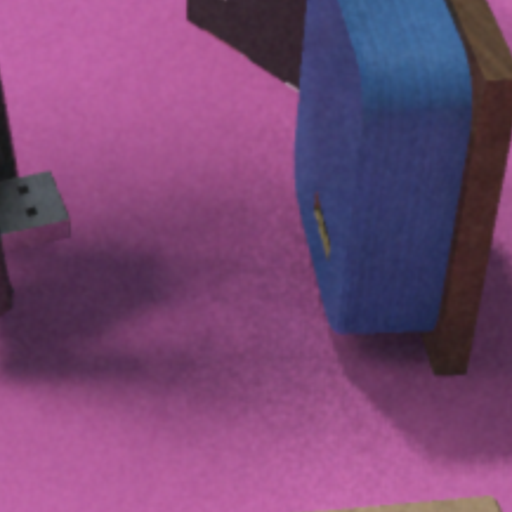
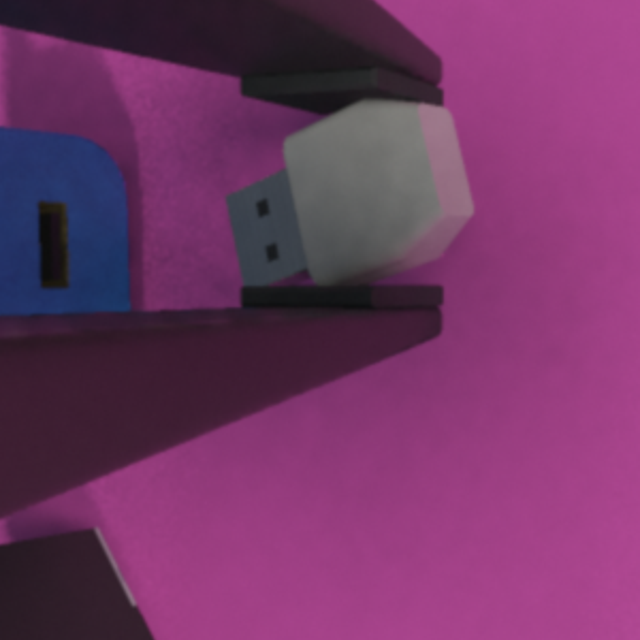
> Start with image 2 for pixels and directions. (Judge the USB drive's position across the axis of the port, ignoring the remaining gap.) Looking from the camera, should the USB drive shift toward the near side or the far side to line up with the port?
Far side
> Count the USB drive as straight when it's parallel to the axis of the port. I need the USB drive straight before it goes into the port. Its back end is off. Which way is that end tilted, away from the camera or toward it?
Away from the camera.
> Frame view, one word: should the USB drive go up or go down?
up
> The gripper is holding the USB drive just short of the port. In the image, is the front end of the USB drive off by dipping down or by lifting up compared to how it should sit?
down
